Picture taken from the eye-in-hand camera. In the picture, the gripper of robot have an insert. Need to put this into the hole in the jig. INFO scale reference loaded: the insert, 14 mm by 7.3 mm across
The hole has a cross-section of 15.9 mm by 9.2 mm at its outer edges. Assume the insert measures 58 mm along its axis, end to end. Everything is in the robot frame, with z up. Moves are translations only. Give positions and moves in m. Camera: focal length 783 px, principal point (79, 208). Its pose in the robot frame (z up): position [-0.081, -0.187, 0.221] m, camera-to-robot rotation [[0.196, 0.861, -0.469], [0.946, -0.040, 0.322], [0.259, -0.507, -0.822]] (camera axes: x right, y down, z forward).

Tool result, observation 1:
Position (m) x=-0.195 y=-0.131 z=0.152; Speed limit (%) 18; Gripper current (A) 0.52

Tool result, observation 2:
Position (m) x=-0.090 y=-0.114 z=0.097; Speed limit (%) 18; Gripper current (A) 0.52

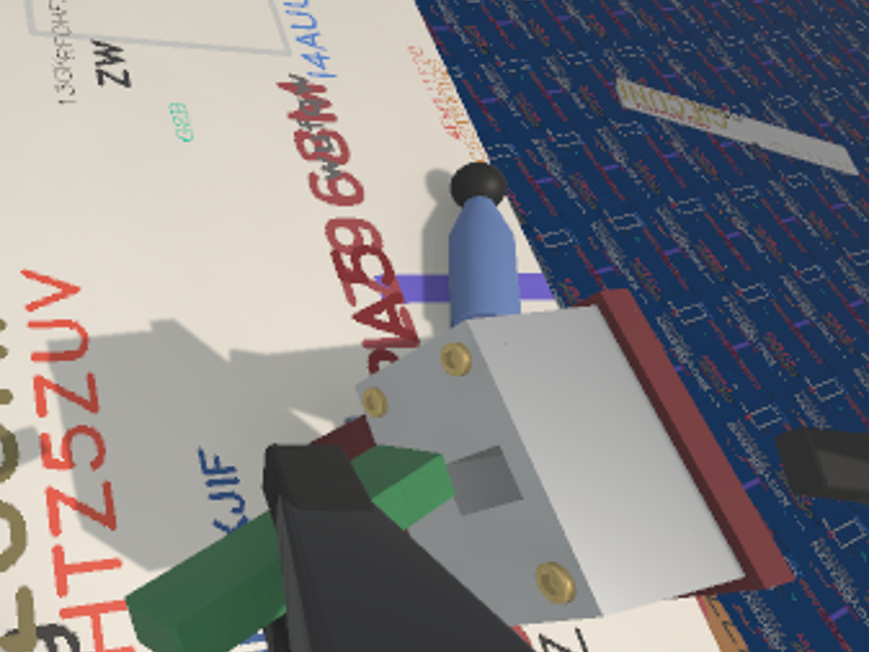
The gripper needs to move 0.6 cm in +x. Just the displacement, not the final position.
x=0.006 y=0.000 z=0.000

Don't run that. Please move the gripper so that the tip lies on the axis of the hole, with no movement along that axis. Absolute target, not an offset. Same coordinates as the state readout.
x=-0.086 y=-0.114 z=0.096
